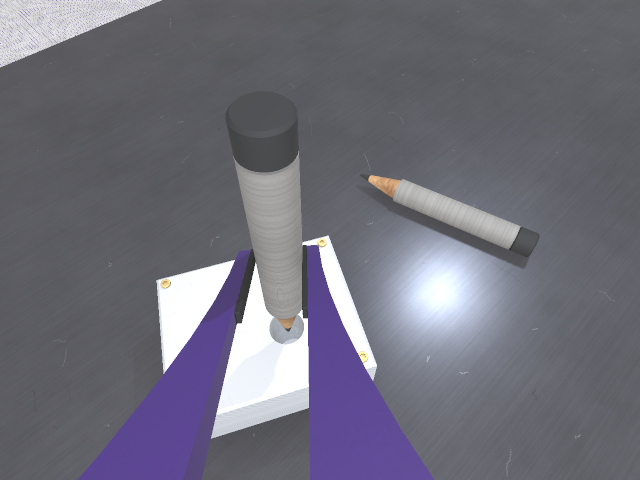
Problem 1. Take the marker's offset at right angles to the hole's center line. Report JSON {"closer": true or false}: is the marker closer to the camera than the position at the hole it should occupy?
{"closer": true}
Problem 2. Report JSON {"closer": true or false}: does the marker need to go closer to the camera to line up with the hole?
{"closer": false}
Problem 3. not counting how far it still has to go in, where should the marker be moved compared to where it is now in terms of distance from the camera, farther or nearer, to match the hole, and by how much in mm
farther, 2.3 mm
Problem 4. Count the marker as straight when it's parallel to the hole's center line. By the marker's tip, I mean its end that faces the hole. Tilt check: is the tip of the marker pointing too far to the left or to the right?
left
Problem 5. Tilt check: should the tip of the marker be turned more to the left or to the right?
right
